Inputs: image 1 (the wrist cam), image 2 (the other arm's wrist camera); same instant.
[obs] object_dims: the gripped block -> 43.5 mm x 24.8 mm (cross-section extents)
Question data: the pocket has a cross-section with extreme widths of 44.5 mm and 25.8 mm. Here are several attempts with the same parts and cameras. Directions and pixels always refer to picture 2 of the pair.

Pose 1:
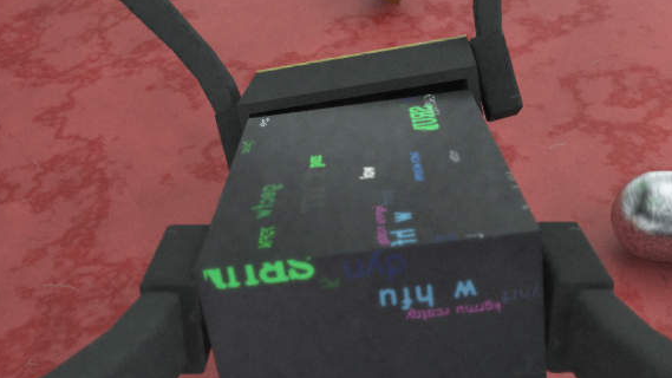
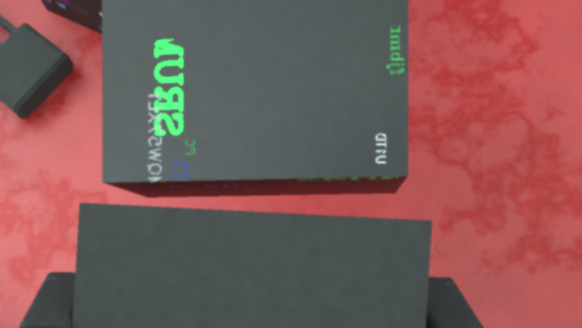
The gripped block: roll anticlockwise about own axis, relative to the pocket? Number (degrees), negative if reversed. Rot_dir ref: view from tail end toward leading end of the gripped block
-2.8

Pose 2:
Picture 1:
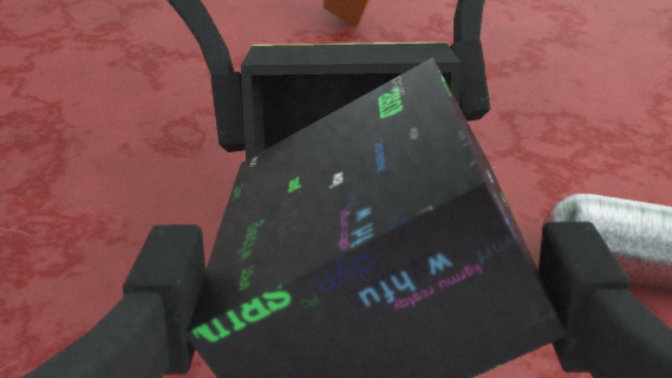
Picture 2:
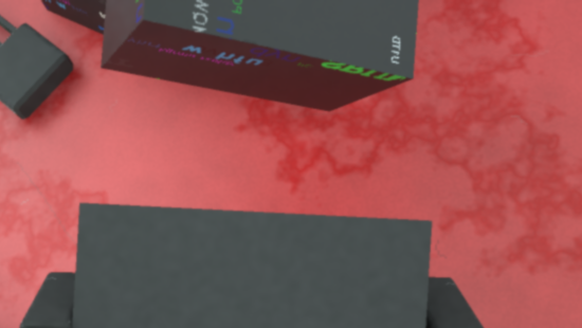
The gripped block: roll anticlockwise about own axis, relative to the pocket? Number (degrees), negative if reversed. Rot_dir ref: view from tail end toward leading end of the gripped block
29.1

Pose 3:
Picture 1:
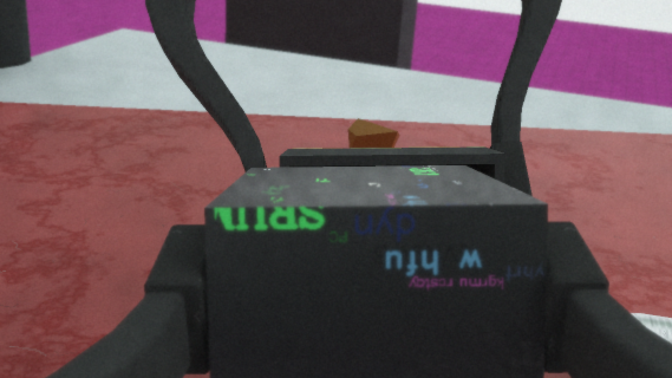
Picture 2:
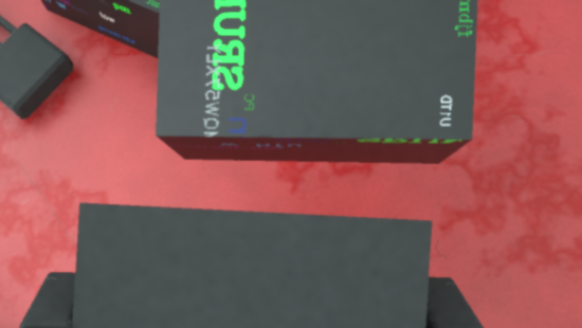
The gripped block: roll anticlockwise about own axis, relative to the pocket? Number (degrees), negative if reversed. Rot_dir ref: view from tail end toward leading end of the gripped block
0.0

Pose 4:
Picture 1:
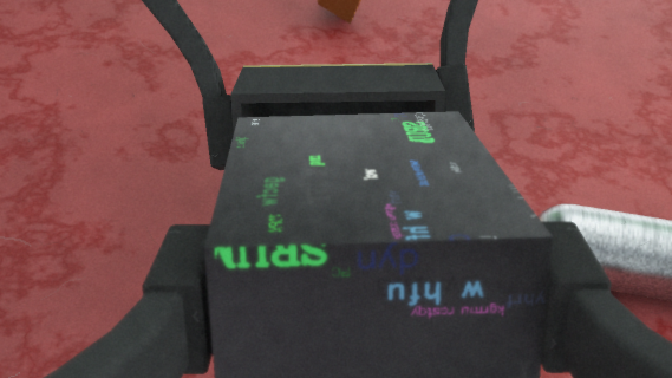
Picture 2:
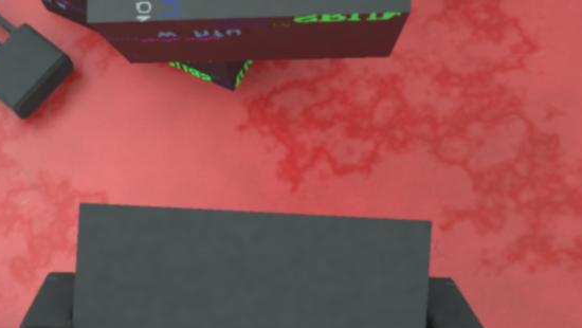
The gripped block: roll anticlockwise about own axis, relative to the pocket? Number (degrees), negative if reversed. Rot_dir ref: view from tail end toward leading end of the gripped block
0.0

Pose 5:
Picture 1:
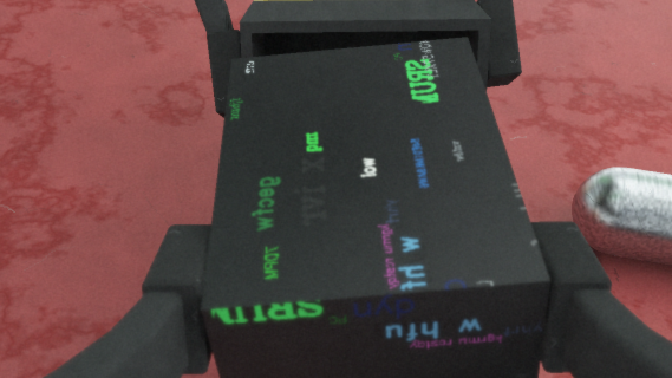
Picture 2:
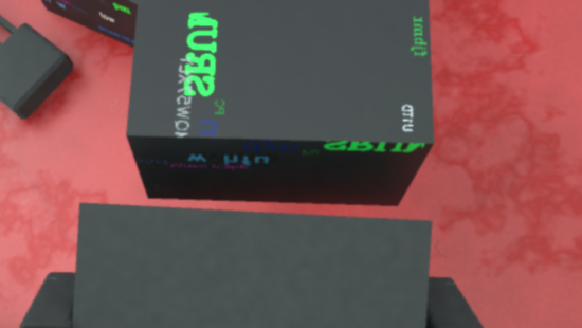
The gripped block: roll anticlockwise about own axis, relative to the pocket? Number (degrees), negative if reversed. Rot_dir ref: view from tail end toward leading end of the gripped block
4.1
